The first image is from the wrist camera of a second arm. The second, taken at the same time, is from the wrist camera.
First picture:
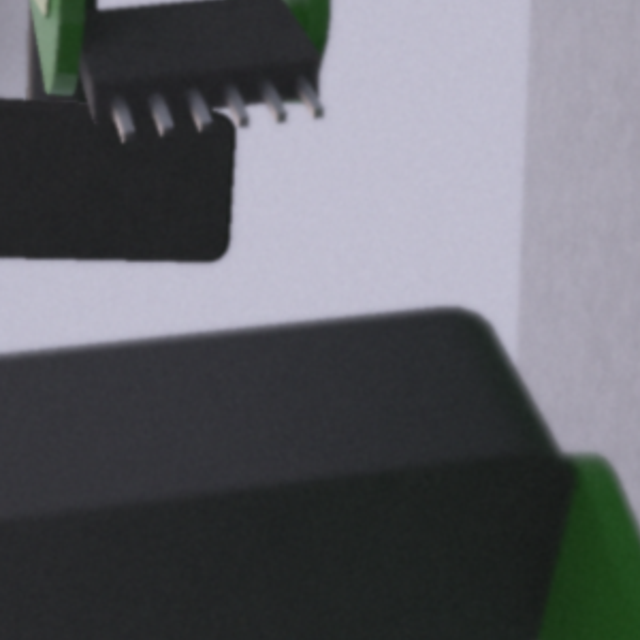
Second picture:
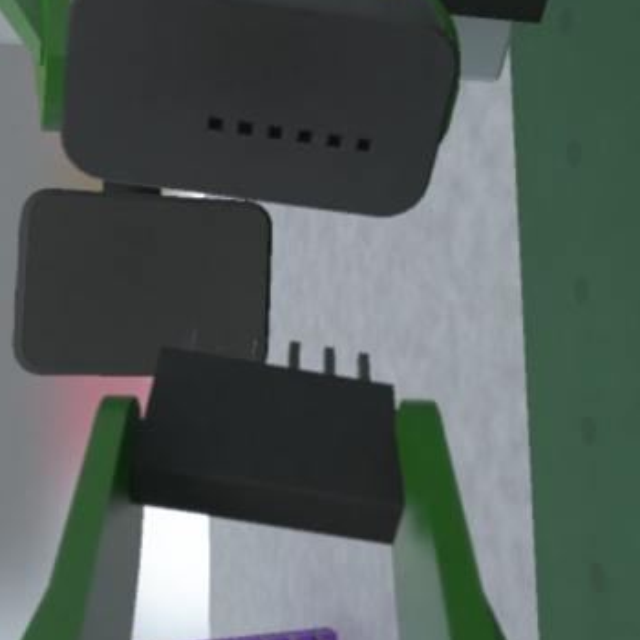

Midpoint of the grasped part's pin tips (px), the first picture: (225, 125)
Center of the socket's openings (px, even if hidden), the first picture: (277, 410)
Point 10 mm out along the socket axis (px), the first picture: (254, 330)
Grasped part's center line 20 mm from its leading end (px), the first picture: (181, 32)
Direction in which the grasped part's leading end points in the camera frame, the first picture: [0.24, 0.54, -0.80]
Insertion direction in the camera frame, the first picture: [0.19, 0.56, -0.81]
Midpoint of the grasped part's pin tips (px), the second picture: (277, 342)
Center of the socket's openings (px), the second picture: (290, 135)
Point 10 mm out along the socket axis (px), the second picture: (293, 173)
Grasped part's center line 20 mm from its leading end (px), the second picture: (266, 480)
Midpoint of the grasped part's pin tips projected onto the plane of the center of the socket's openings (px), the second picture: (274, 224)
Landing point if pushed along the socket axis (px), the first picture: (282, 291)
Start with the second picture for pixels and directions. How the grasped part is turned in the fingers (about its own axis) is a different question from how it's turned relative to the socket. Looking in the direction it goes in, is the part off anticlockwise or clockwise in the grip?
clockwise
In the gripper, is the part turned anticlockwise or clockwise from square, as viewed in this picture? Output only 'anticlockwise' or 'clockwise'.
clockwise
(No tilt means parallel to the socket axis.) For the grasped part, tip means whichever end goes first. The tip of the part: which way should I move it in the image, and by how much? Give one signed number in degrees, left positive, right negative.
3°
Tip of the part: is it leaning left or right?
Right.
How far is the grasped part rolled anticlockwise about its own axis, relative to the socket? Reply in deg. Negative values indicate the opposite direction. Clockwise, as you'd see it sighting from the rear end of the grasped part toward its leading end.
-1
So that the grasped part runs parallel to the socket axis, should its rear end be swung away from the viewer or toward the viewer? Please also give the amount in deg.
Away, 1°
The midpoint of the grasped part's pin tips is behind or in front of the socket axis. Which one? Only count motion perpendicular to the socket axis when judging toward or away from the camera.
Behind
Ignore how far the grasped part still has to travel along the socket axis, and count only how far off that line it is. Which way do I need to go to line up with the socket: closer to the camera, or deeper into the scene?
Closer to the camera.
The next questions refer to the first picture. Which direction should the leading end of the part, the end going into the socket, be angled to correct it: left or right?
left
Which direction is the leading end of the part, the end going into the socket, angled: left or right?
right
